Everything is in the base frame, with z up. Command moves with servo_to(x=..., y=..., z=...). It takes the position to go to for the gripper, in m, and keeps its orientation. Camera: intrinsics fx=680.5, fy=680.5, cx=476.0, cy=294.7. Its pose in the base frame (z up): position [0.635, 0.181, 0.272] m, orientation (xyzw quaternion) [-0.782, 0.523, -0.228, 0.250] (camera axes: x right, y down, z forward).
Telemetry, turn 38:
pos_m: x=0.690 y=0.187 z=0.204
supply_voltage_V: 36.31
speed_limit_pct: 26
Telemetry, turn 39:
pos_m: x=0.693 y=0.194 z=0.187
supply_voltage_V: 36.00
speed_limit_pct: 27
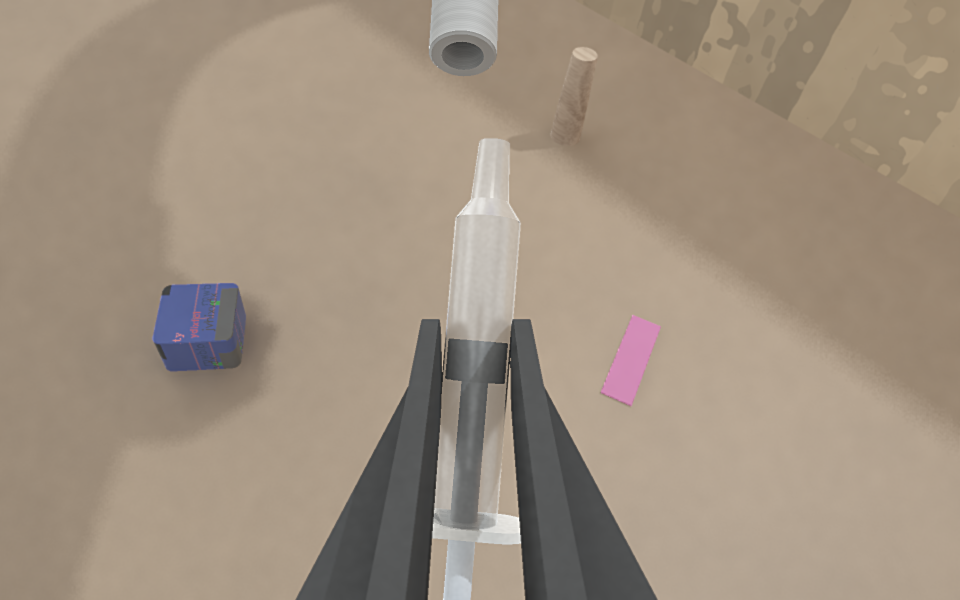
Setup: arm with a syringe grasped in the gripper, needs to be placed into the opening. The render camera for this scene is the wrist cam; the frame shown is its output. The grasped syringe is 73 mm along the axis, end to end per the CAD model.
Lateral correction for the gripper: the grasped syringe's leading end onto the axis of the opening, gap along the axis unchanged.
servo_to(x=0.691, y=0.199, z=0.187)
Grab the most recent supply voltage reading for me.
36.00 V
